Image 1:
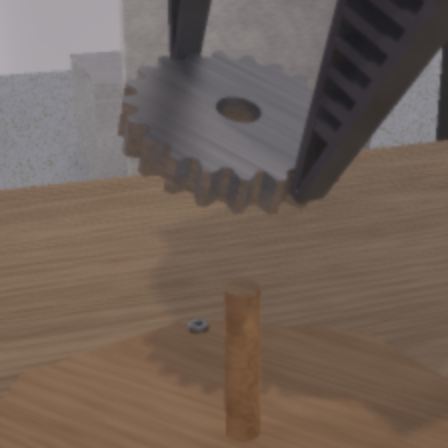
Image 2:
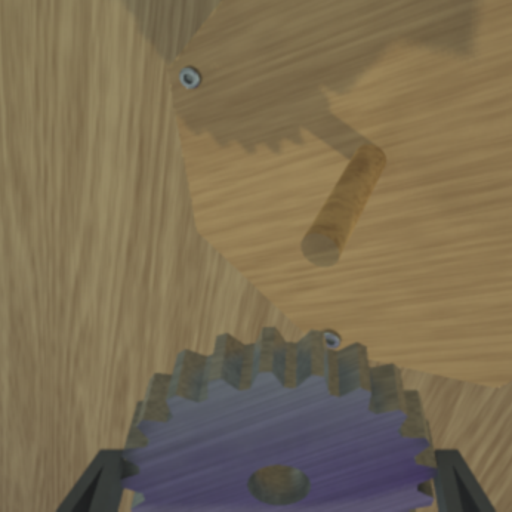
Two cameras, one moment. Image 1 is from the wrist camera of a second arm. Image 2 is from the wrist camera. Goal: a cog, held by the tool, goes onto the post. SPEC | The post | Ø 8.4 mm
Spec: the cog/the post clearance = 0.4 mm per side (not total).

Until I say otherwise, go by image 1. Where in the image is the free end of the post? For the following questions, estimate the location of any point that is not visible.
(242, 287)
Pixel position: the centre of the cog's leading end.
(231, 142)
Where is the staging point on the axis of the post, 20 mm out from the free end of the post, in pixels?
(241, 204)
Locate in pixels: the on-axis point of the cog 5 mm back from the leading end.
(236, 121)
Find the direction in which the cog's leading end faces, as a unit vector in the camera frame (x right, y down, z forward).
[-0.19, 0.78, 0.60]
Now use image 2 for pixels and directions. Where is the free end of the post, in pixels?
(319, 250)
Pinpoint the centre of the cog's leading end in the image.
(281, 436)
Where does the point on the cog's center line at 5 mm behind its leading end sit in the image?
(280, 466)
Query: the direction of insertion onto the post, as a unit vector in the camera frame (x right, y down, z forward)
[0.34, -0.42, 0.84]
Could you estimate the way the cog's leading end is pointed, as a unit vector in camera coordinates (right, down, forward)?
[0.00, -0.44, 0.90]
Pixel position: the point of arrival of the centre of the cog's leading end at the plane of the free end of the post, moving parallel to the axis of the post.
(350, 282)
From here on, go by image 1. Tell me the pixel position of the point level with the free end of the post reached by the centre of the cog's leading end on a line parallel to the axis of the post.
(233, 305)
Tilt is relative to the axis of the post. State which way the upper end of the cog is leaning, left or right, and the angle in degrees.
Right, 11 degrees
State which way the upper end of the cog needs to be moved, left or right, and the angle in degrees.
Left, 11 degrees
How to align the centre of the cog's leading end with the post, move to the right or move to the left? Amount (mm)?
Right, 2 mm
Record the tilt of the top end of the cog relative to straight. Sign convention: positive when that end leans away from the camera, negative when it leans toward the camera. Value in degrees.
-17°
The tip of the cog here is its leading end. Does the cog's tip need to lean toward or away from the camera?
It needs to lean toward the camera.
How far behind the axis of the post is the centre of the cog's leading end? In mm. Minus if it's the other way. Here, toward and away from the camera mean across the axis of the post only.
-9
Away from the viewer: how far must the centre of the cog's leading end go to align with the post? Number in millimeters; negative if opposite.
9
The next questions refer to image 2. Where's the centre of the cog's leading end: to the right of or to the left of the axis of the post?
Right
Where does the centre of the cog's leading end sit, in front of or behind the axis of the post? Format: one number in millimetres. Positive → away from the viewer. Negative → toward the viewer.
4
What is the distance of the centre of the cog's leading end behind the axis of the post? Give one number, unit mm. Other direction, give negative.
4
